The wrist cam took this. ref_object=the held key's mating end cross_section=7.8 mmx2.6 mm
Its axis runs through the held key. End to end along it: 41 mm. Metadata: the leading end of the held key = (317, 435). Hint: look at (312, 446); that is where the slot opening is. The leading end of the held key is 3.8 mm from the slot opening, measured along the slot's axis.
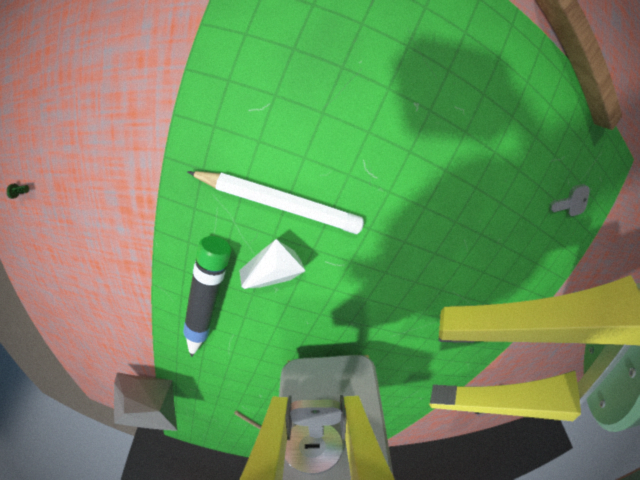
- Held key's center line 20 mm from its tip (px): (316, 422)
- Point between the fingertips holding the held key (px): (315, 407)
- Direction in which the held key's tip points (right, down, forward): [0.03, 0.88, 0.48]
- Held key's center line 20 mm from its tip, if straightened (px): (314, 422)

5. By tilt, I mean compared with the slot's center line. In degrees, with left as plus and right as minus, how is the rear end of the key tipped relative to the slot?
-3°

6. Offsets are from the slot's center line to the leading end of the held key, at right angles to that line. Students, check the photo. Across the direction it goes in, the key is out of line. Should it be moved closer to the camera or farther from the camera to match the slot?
Closer

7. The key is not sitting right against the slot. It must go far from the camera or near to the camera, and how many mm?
Near to the camera, by 4.0 mm.
